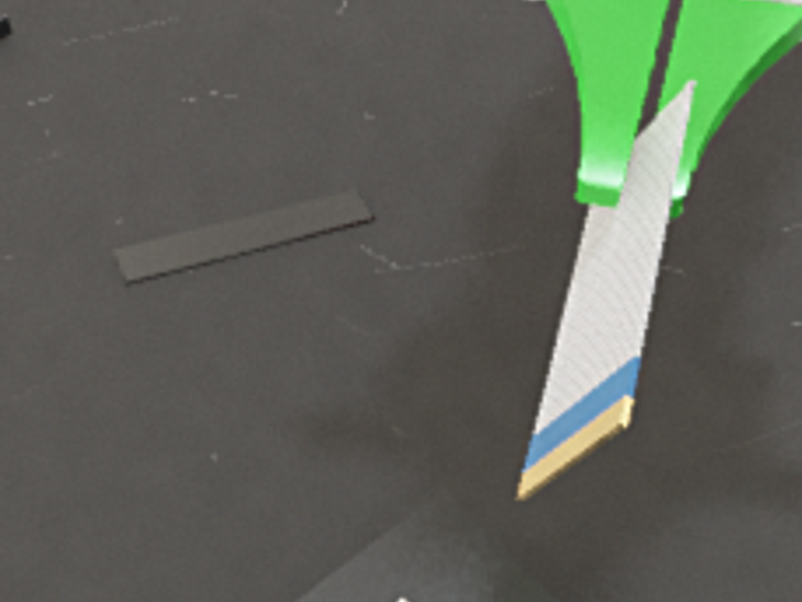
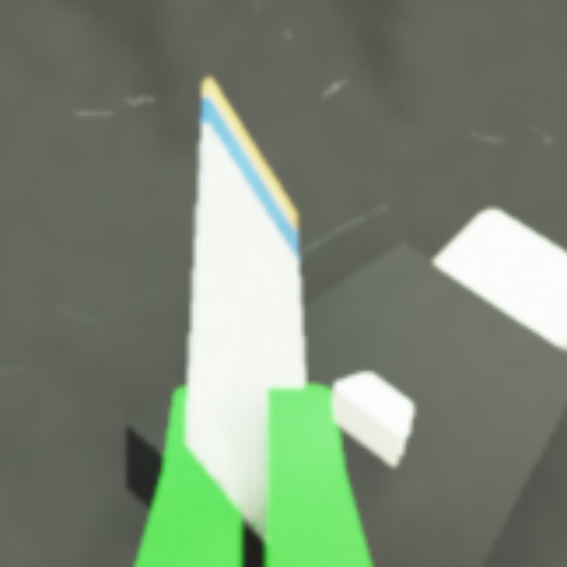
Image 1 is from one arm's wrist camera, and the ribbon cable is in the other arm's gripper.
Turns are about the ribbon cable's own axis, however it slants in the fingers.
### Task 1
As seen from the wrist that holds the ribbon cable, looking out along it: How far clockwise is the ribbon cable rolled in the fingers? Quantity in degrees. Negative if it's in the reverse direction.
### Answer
-28

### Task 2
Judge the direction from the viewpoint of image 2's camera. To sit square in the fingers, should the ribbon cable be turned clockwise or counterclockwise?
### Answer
clockwise
